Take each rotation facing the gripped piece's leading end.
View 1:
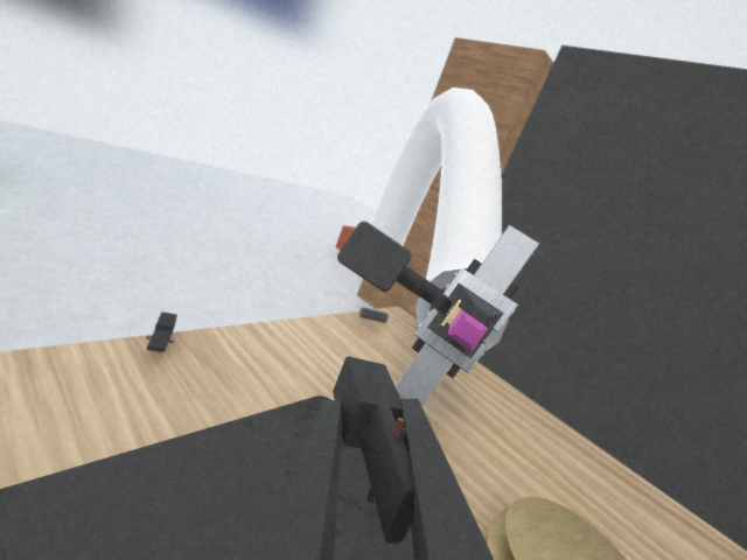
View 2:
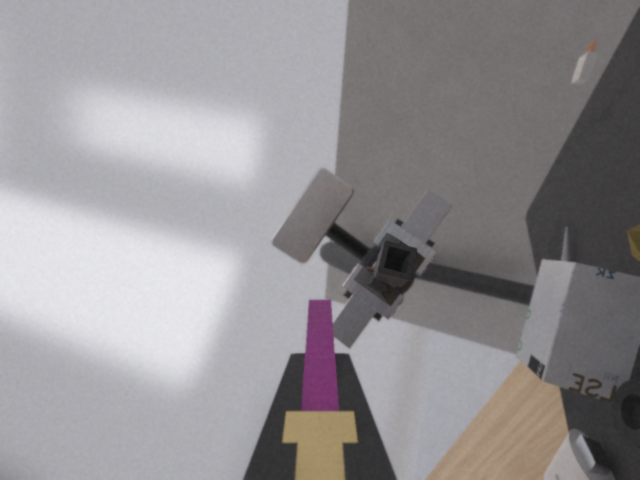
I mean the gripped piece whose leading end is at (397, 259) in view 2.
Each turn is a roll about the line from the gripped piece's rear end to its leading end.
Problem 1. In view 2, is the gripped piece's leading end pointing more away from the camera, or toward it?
toward

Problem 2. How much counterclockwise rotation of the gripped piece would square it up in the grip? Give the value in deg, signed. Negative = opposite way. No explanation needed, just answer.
-22
